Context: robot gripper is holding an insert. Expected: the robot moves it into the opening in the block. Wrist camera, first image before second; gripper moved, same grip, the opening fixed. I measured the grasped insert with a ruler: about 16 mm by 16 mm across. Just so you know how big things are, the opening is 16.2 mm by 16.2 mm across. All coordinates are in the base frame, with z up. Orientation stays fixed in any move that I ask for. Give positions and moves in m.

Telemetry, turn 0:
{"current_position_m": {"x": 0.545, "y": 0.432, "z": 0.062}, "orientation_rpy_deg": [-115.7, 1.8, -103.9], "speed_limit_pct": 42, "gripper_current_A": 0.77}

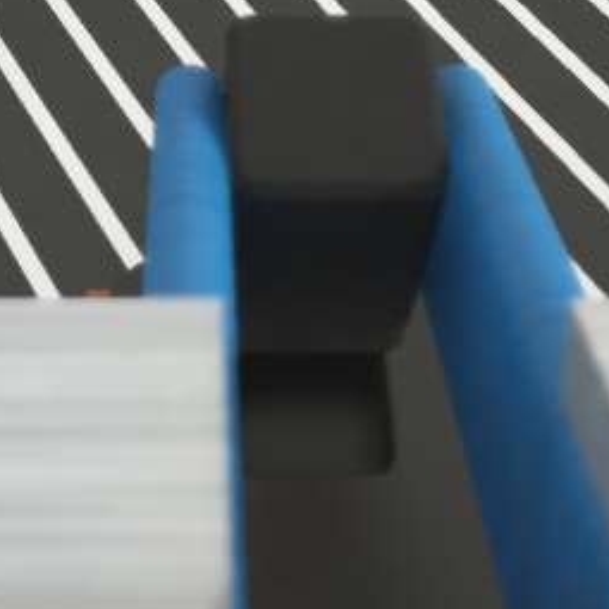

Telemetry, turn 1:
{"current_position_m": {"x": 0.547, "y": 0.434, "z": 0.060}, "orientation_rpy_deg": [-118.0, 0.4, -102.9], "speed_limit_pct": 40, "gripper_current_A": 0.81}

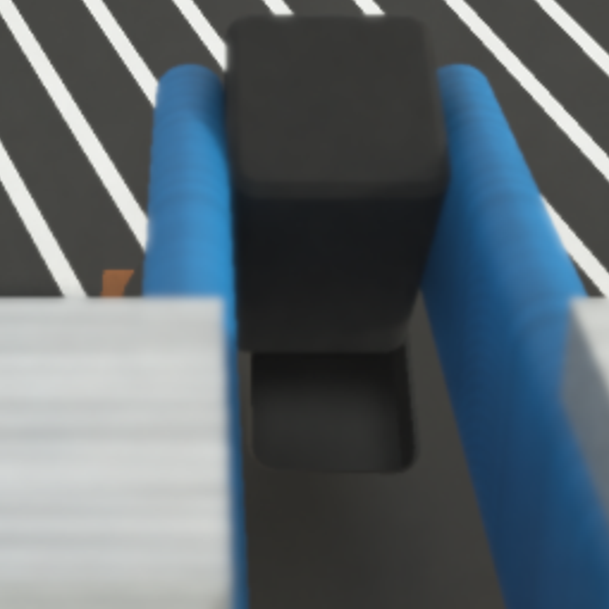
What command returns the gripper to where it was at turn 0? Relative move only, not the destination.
{"x": -0.002, "y": -0.002, "z": 0.002}
